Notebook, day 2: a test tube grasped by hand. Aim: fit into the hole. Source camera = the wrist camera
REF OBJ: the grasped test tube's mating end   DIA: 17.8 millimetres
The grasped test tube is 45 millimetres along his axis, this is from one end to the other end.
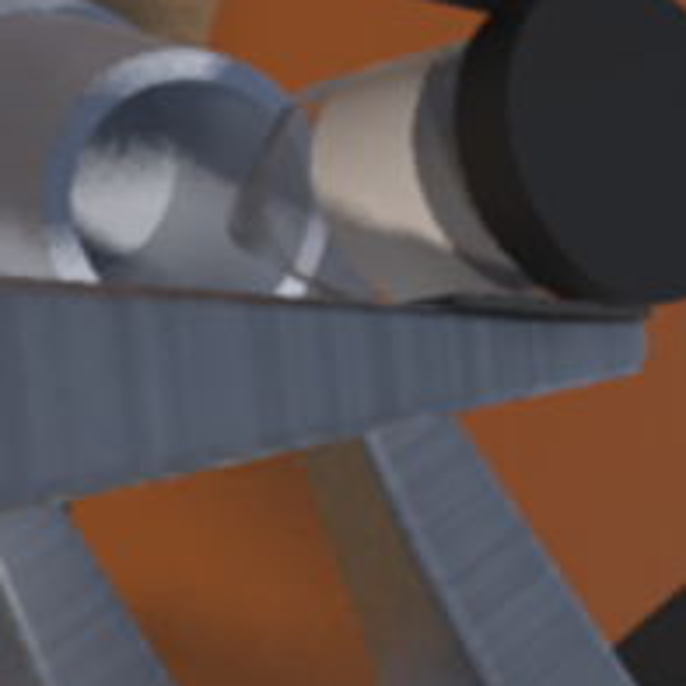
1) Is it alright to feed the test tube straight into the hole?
No. Tilt the test tube's back end 18 degrees toward the bottom of the picture and 6 degrees further from the camera, pivoting on its leading end. Then push it straight in.
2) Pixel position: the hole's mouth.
(197, 206)
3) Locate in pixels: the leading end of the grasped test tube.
(252, 227)
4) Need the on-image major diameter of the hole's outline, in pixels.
249
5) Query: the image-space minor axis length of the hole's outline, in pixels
236
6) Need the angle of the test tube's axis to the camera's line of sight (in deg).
33
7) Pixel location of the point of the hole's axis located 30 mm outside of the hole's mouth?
(439, 287)
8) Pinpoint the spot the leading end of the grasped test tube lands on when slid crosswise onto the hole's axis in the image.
(248, 223)
